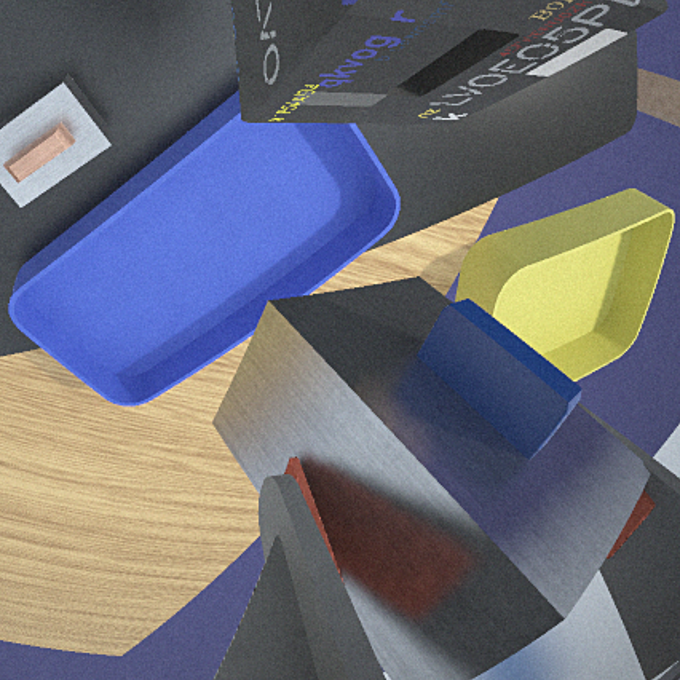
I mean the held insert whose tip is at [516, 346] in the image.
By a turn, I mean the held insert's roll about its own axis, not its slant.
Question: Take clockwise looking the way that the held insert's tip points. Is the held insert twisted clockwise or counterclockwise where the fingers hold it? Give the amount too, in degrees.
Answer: 20° clockwise

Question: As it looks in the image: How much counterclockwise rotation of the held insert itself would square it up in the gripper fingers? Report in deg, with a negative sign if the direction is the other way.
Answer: -20

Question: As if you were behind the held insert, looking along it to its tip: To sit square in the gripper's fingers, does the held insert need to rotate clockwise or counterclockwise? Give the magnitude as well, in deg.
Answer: 20° counterclockwise
